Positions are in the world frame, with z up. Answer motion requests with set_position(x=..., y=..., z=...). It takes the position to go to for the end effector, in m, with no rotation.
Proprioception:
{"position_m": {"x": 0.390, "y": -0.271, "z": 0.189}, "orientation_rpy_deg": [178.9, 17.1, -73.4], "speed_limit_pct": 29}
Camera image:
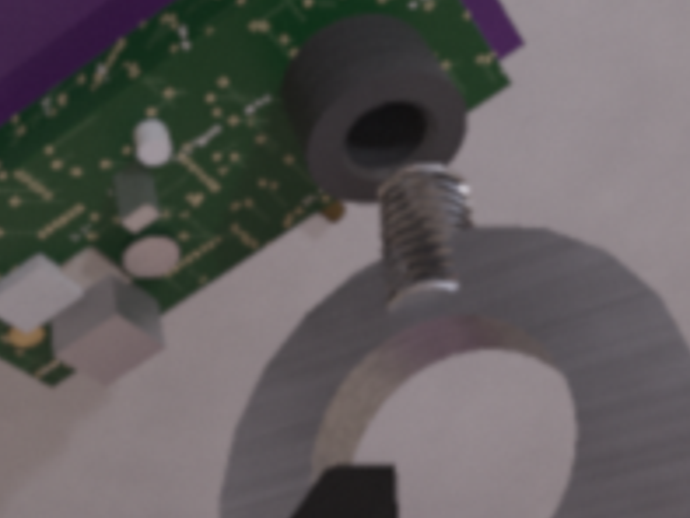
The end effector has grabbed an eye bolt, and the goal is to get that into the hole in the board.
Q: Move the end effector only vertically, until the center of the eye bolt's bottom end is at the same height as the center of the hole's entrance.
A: set_position(x=0.390, y=-0.271, z=0.178)
